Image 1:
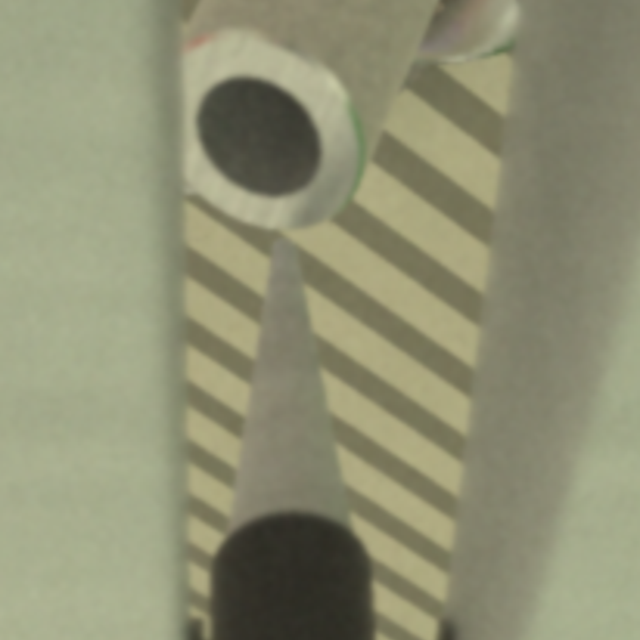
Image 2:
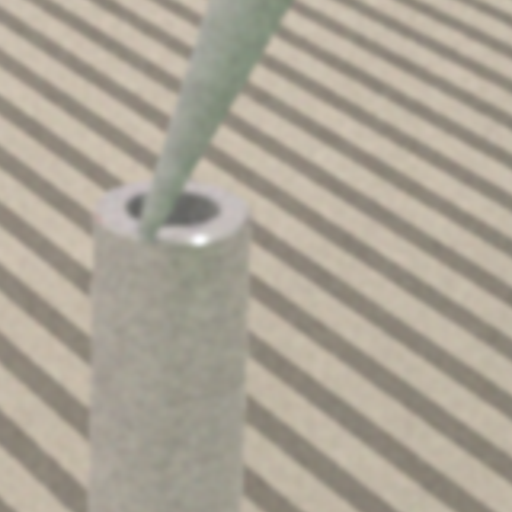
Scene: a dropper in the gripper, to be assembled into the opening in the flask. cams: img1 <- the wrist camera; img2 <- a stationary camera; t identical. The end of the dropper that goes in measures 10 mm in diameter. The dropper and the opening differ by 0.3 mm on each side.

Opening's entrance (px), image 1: (258, 138)
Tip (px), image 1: (284, 248)
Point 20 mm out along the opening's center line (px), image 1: (175, 320)
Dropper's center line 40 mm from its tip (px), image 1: (291, 581)
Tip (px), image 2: (144, 237)
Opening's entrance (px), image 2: (172, 208)
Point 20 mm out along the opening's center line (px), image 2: (177, 37)
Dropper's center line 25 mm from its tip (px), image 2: (233, 36)
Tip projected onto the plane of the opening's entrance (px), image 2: (143, 241)
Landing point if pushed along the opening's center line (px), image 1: (286, 244)

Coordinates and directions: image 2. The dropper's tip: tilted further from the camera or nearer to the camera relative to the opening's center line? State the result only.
Further

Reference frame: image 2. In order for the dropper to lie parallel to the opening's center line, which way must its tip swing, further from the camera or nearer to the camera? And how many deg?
Nearer, 2.2 deg

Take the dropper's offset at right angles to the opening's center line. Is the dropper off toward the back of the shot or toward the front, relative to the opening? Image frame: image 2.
Toward the front

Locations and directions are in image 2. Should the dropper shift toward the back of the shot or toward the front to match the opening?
Toward the back

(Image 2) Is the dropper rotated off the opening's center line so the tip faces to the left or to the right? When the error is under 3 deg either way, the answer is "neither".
Left

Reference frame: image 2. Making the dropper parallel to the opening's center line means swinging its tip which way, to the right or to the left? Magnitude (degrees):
Right, 20.8 deg
